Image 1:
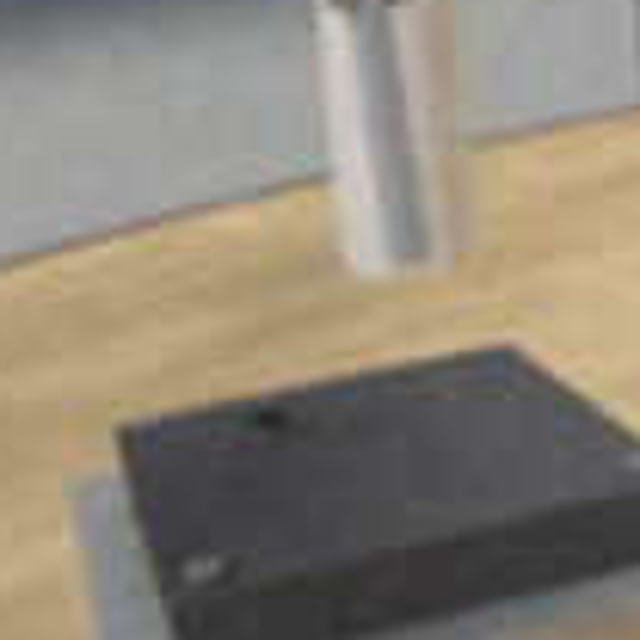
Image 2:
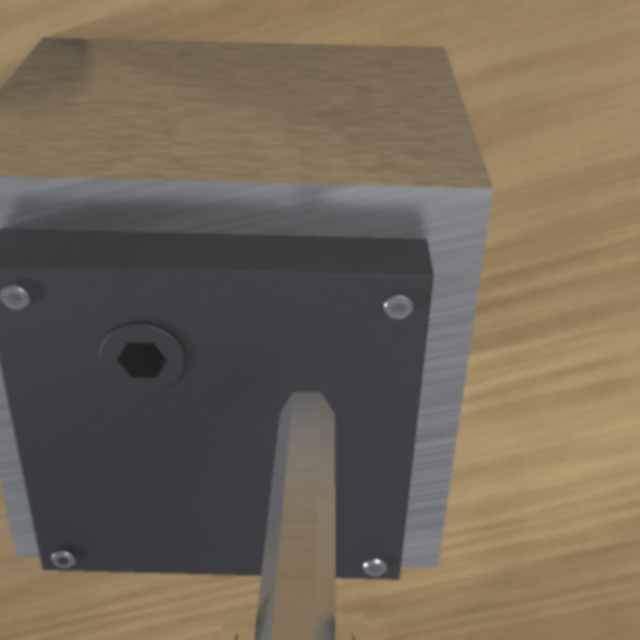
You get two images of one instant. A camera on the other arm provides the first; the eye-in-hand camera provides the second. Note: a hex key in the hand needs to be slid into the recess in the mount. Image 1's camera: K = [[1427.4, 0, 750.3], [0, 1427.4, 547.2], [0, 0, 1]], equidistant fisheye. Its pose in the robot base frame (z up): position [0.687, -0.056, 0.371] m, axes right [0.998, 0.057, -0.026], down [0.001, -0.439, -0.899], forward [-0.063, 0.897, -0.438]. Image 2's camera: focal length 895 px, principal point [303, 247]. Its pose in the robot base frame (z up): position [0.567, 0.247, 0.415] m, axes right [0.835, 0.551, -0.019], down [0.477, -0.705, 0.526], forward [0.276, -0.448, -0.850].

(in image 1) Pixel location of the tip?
[412, 264]
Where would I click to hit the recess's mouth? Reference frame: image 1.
[271, 417]
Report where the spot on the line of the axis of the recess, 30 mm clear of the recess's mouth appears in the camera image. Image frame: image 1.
[246, 239]
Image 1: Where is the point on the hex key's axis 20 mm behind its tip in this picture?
[391, 148]
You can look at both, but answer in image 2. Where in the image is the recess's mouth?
[142, 360]
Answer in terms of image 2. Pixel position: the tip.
[307, 411]
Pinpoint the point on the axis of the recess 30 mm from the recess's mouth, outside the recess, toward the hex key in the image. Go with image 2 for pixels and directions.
[106, 492]
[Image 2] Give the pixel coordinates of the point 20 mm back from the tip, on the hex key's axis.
[303, 484]
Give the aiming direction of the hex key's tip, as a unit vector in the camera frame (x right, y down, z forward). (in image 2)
[0.03, -0.29, 0.96]
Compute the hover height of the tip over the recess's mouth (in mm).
19.3
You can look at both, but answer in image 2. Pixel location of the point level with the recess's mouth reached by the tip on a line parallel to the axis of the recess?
[308, 333]
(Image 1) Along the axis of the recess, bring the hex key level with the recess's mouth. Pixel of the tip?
[424, 371]
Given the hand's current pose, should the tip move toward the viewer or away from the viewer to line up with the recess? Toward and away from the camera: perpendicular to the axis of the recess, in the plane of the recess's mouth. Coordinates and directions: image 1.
Toward
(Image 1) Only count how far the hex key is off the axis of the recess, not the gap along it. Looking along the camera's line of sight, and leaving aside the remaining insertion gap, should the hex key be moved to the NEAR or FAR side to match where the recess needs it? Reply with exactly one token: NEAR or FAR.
NEAR
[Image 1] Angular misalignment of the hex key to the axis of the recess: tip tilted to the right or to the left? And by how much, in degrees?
4 deg right
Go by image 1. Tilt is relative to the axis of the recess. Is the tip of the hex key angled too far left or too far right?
Too far right
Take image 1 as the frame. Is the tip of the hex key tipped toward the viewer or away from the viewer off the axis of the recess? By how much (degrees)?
14 deg toward
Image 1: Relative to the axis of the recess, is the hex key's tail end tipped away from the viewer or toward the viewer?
Away
